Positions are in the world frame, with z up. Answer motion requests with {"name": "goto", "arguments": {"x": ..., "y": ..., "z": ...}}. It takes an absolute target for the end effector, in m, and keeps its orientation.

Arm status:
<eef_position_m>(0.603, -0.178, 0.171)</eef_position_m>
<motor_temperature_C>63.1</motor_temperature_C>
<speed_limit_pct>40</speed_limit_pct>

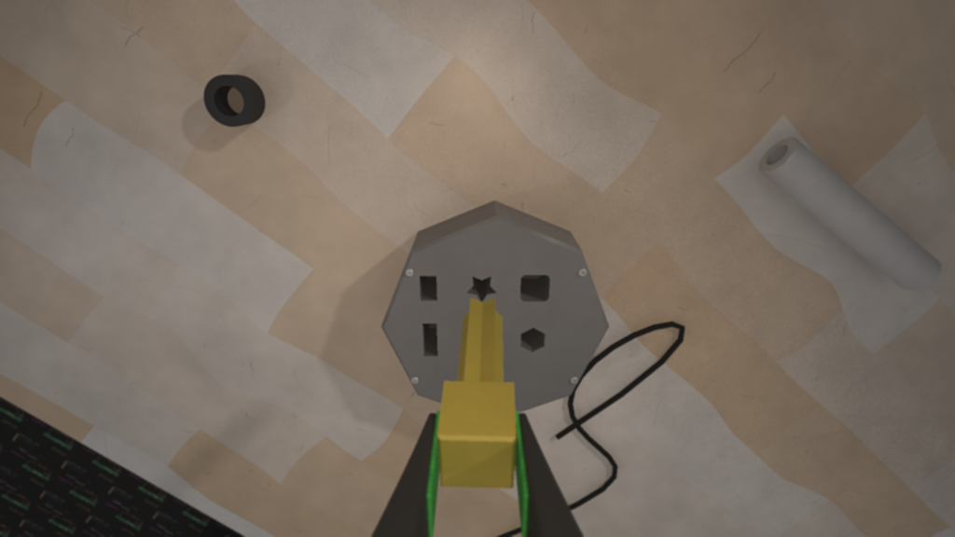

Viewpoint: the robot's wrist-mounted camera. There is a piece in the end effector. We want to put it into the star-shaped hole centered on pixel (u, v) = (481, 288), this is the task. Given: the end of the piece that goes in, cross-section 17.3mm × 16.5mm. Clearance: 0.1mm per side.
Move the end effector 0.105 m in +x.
{"name": "goto", "arguments": {"x": 0.708, "y": -0.178, "z": 0.171}}

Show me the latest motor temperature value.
63.1 C
